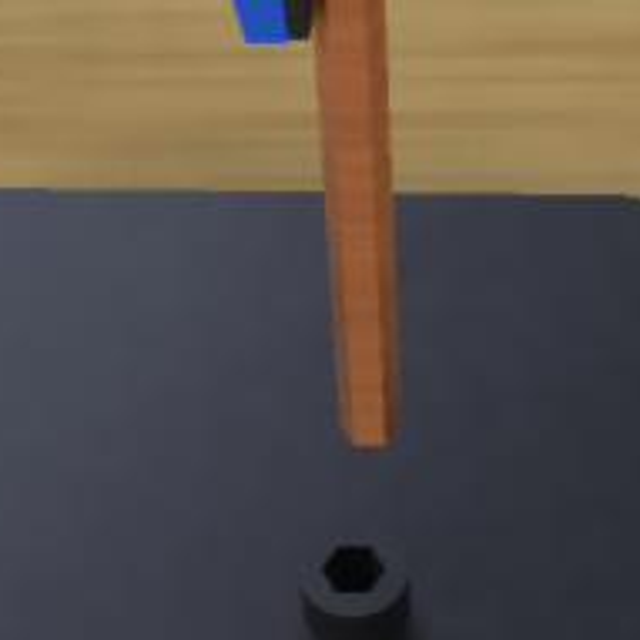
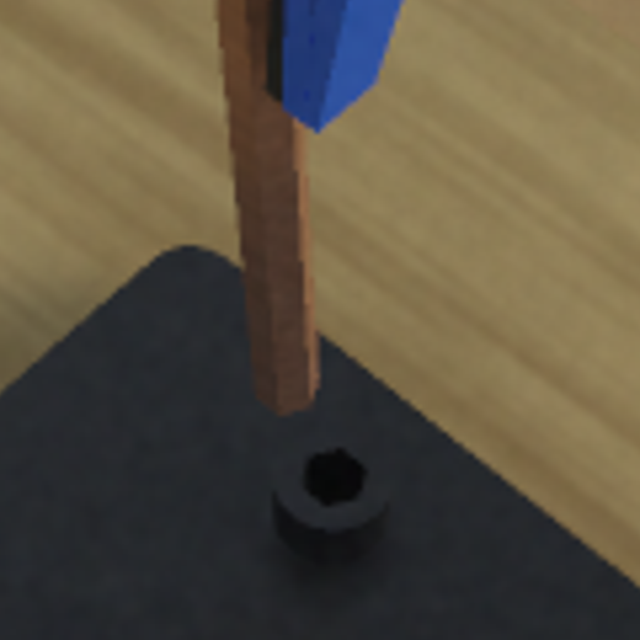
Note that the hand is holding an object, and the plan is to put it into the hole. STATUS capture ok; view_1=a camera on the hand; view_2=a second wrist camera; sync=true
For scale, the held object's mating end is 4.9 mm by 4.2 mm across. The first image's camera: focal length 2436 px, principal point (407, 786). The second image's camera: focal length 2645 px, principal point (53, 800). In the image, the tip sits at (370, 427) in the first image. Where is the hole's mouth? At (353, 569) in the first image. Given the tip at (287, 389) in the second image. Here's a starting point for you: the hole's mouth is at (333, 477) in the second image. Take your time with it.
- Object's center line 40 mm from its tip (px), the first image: (349, 33)
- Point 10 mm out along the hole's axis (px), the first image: (347, 503)
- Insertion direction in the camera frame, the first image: [0.03, 0.46, 0.89]
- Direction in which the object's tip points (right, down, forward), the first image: [0.02, 0.53, 0.85]
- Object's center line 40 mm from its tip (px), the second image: (262, 67)
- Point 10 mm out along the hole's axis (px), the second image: (337, 411)
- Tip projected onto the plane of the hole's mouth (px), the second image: (283, 492)
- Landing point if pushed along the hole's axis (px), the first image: (378, 533)

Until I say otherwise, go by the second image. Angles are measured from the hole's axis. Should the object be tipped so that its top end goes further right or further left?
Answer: right

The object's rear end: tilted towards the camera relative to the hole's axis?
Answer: Yes

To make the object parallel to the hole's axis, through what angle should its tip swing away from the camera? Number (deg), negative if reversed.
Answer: -3

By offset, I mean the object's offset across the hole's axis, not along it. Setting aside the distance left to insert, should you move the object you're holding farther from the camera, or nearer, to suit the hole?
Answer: Farther
